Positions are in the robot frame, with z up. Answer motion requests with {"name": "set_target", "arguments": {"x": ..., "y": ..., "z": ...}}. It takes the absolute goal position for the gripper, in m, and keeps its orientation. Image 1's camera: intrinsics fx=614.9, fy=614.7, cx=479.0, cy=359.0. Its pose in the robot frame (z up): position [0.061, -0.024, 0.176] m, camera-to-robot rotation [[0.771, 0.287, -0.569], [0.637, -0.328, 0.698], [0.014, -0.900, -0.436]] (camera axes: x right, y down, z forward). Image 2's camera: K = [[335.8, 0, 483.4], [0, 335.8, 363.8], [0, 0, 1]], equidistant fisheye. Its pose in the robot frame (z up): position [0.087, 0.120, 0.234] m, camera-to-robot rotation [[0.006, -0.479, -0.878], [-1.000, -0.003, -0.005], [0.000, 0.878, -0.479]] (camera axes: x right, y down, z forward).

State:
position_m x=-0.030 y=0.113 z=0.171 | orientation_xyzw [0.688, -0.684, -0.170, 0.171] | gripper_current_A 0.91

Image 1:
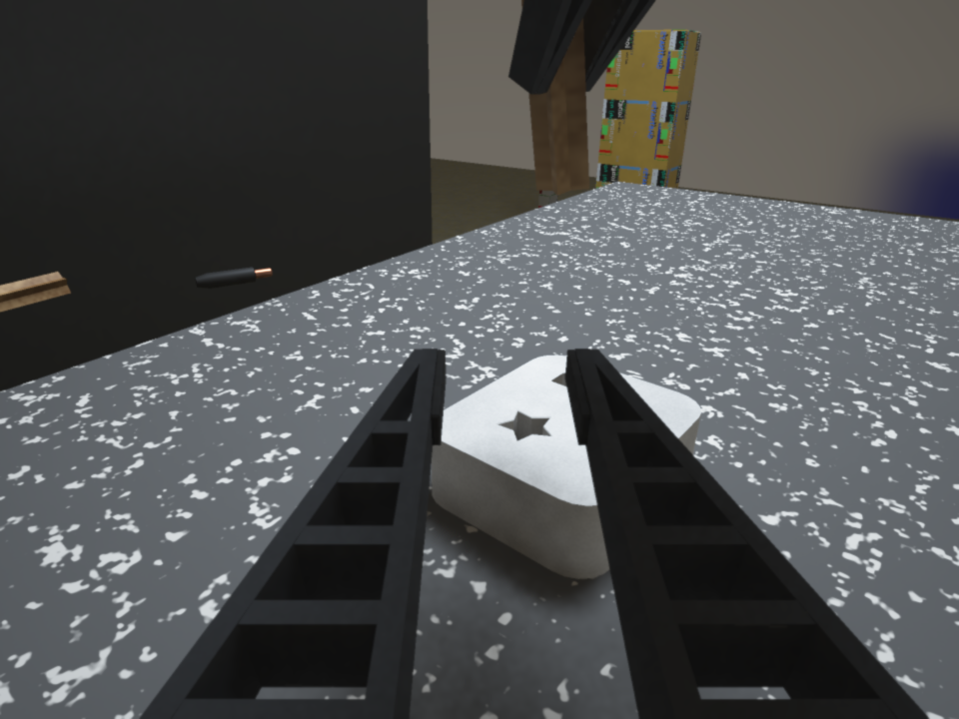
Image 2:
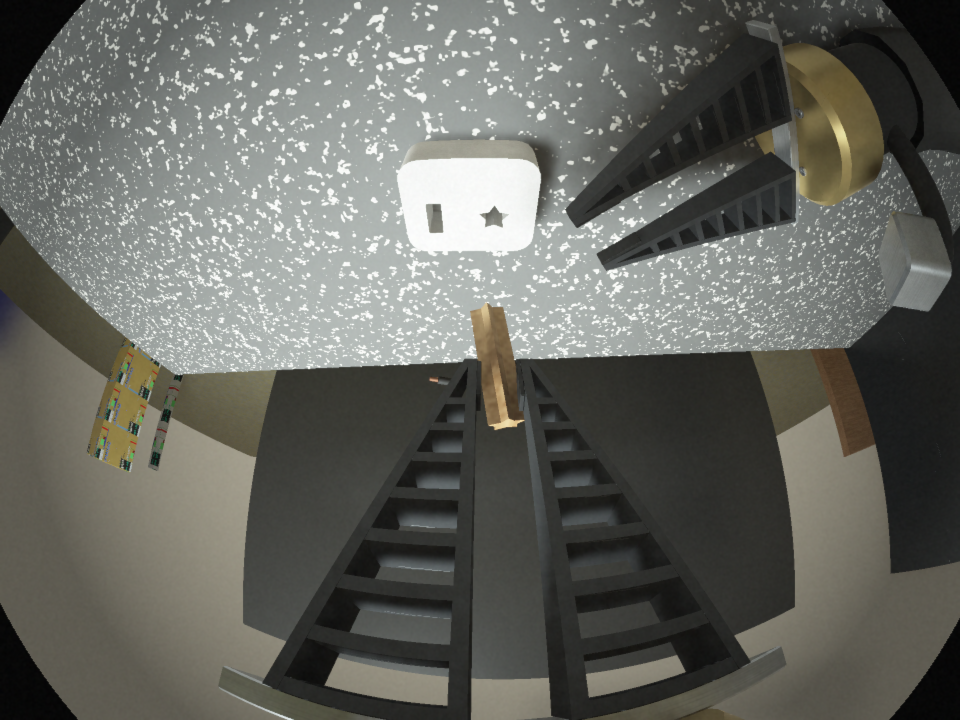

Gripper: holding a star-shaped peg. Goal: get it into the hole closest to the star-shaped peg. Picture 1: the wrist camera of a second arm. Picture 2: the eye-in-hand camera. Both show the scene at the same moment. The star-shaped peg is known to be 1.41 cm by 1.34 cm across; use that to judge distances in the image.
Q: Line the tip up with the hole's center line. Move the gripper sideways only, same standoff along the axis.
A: {"name": "set_target", "arguments": {"x": -0.035, "y": 0.108, "z": 0.171}}
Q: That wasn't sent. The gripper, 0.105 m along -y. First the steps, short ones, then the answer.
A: Now at x=-0.030 y=0.113 z=0.171
Move by x=0.000 y=-0.105 z=0.000
x: -0.030 + 0.000 = -0.030
y: 0.113 - 0.105 = 0.008
z: 0.171 + 0.000 = 0.171
Answer: {"name": "set_target", "arguments": {"x": -0.030, "y": 0.008, "z": 0.171}}
